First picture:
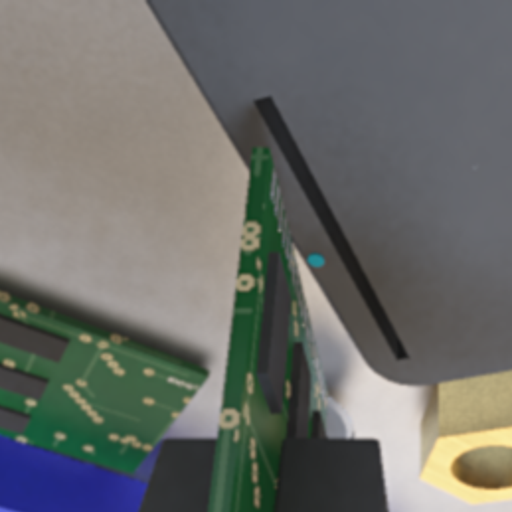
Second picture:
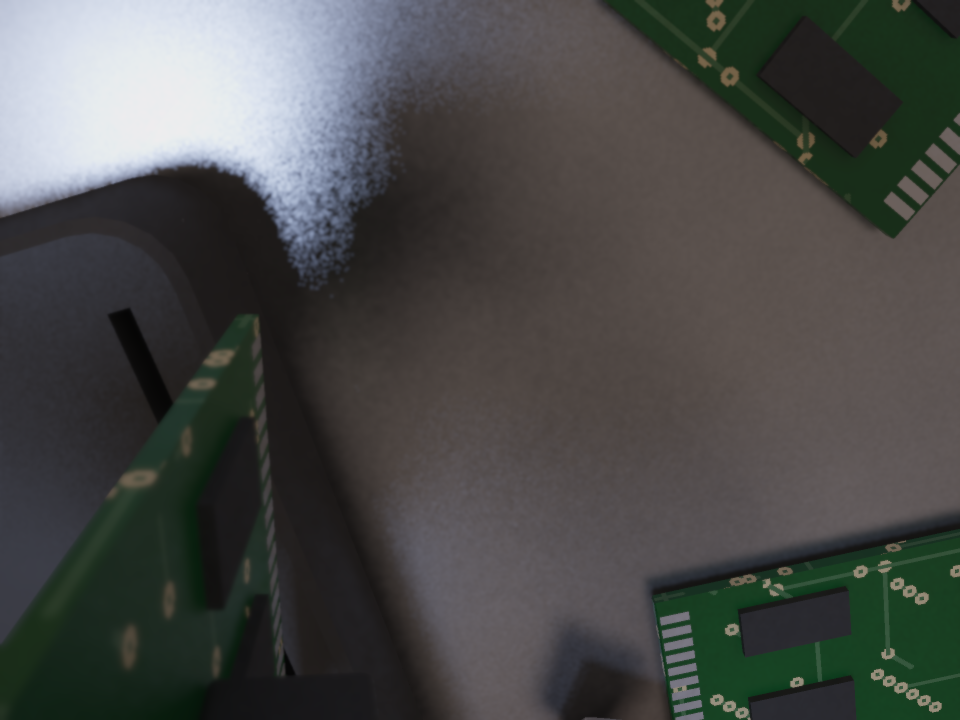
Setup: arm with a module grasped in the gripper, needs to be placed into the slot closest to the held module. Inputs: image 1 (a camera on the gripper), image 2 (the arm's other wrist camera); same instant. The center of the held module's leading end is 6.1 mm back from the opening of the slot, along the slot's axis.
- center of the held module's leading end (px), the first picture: (297,292)
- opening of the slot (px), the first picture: (345,251)
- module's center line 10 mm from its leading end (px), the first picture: (292,363)
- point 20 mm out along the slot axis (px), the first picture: (334,386)
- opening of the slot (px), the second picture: (217,527)
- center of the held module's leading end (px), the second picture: (267,558)
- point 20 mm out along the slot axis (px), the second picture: (166,676)
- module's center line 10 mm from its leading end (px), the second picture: (246,626)
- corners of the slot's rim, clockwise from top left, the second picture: (107,314), (130,307), (309,704), (290,709)
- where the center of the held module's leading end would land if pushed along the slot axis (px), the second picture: (276,521)
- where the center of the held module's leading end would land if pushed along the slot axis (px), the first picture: (302,254)
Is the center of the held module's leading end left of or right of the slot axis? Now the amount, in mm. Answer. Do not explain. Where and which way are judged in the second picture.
4.8 mm right
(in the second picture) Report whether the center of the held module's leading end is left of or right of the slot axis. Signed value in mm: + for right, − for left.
+4.8
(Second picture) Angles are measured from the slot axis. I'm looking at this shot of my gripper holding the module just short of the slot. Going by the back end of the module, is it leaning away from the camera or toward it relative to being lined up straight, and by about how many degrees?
Toward the camera, 3°
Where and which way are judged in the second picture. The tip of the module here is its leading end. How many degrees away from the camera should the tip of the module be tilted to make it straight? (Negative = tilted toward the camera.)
-3°
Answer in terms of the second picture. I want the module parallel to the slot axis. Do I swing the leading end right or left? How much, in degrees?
2° left
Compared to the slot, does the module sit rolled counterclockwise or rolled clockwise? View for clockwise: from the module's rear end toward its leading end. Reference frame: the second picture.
clockwise
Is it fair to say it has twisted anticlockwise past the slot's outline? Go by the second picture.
No
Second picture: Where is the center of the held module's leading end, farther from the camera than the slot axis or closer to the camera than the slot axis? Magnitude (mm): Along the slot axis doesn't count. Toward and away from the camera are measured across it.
2.1 mm closer
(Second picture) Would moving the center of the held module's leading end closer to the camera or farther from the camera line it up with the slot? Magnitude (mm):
2.1 mm farther
